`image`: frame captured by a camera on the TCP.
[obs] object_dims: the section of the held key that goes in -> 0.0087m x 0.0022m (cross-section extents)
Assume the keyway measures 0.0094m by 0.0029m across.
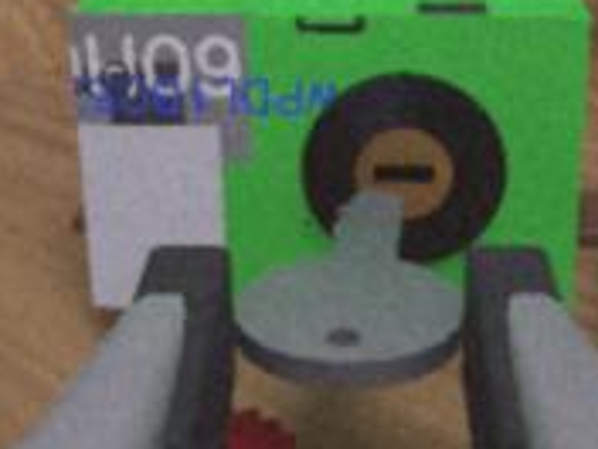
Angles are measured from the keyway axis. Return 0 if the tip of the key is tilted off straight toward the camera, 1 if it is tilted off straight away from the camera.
1

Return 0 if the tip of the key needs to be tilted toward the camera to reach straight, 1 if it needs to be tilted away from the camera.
0

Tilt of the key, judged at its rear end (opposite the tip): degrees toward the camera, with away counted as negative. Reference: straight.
2°

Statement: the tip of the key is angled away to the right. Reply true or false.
true

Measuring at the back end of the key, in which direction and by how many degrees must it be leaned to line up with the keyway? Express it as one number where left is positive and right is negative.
-2°

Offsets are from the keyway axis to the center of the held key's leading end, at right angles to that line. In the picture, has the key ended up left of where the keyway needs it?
Yes

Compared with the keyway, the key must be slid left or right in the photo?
Right

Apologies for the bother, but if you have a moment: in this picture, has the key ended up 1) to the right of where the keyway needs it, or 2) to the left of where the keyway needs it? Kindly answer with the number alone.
2
